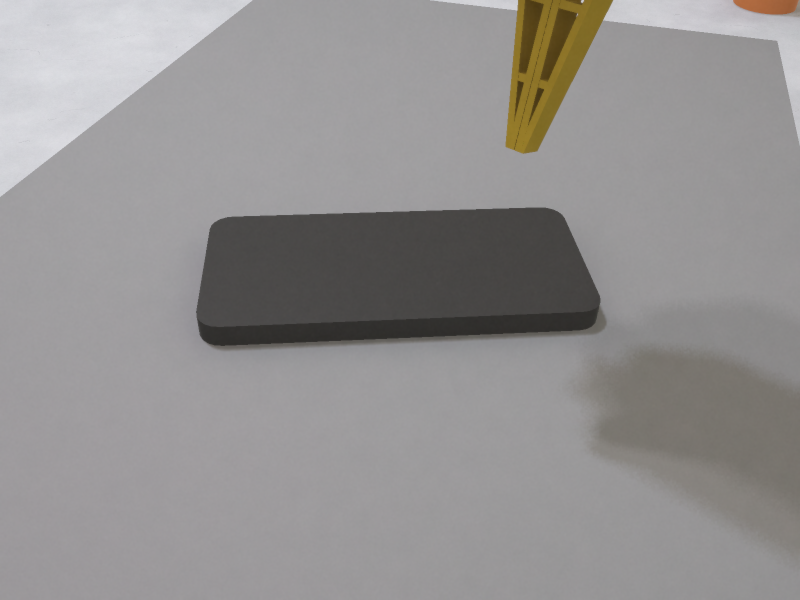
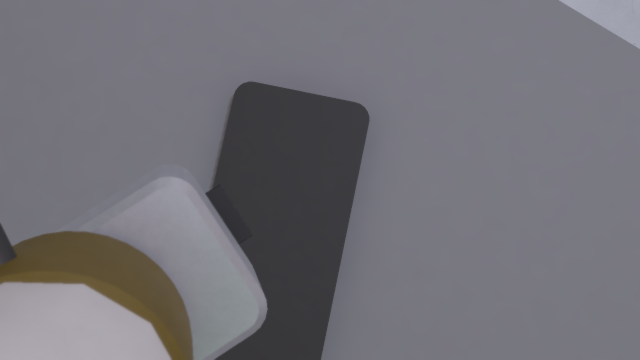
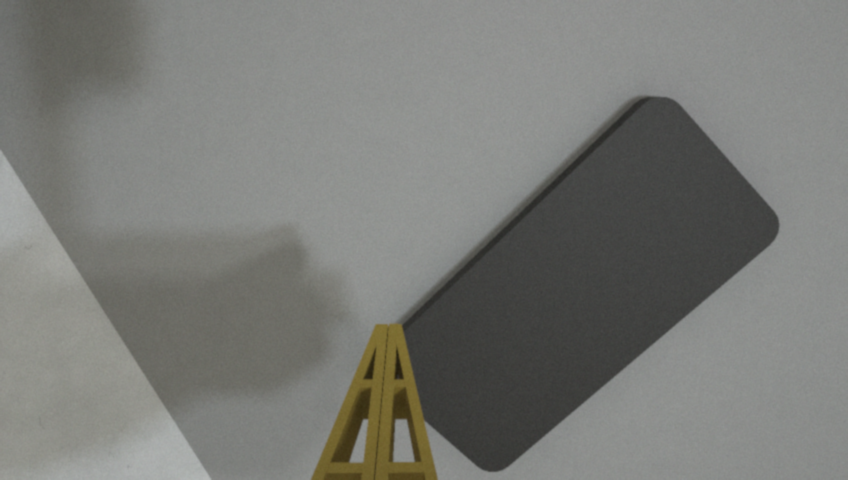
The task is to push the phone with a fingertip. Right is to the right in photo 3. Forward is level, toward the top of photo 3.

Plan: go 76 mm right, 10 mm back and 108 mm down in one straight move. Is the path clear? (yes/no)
no
